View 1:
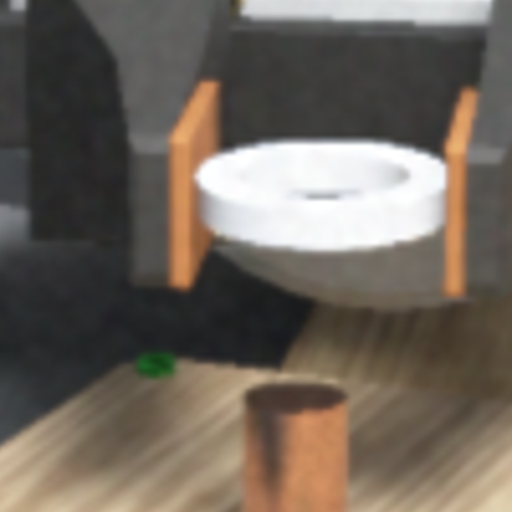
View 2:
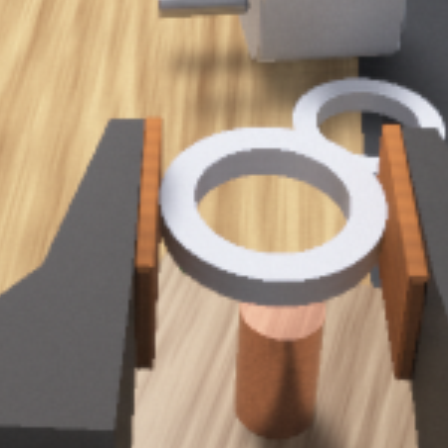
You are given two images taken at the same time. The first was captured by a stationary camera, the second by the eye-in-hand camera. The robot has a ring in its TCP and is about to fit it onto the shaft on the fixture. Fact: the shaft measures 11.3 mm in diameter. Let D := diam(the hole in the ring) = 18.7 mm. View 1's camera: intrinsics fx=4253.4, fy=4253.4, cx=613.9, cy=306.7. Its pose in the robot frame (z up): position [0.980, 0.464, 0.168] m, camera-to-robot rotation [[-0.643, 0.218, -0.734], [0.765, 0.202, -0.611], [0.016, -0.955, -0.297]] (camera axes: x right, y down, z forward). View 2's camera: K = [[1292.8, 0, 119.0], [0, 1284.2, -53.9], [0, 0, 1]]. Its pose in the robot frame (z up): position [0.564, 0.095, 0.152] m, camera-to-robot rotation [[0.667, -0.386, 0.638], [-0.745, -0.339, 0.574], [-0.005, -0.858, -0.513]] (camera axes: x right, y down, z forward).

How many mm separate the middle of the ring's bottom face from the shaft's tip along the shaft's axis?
18.9 mm
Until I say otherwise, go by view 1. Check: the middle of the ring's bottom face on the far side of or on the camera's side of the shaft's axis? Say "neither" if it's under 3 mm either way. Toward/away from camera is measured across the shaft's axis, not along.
Far side
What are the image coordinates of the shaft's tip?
[294, 396]
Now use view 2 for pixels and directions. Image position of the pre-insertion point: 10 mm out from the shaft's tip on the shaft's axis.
[287, 251]
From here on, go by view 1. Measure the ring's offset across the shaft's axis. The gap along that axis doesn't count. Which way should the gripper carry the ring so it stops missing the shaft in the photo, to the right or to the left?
It should carry it to the left.
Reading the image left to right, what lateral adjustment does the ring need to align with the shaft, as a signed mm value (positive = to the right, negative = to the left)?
-3.3 mm
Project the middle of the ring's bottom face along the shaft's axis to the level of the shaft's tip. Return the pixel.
[325, 382]
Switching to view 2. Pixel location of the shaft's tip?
[282, 306]
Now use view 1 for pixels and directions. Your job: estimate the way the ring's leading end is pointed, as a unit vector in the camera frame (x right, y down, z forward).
[-0.02, 0.95, 0.30]
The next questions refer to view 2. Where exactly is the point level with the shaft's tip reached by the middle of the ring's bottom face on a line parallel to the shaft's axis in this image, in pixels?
[262, 334]
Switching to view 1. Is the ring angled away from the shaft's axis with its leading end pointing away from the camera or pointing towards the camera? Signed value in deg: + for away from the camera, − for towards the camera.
0.0
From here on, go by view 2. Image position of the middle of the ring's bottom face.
[270, 225]
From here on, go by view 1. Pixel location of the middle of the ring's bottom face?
[324, 214]
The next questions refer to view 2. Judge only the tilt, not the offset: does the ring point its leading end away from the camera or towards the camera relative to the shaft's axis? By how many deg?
0.0°
